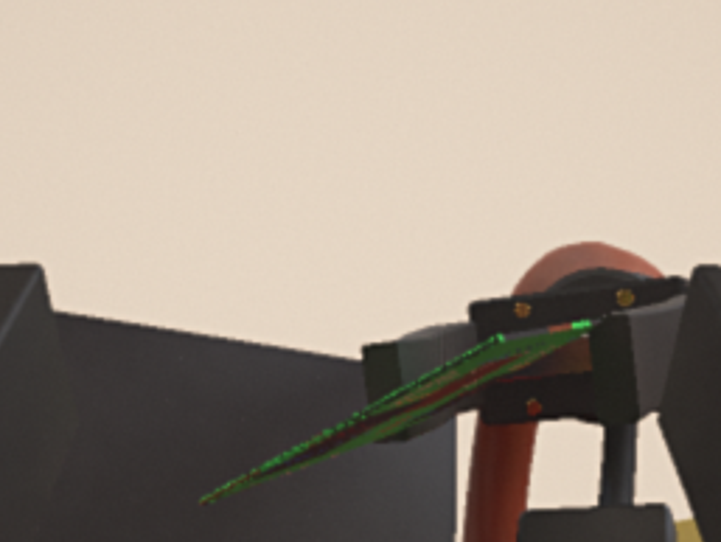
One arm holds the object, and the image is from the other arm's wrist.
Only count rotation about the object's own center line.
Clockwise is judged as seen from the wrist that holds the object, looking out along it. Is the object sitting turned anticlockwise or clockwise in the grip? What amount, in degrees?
21 deg clockwise
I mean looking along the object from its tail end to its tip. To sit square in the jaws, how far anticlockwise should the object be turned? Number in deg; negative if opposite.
21
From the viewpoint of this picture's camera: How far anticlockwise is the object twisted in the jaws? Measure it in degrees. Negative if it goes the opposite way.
21
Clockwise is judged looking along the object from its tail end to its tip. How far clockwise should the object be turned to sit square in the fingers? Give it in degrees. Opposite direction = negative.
-21
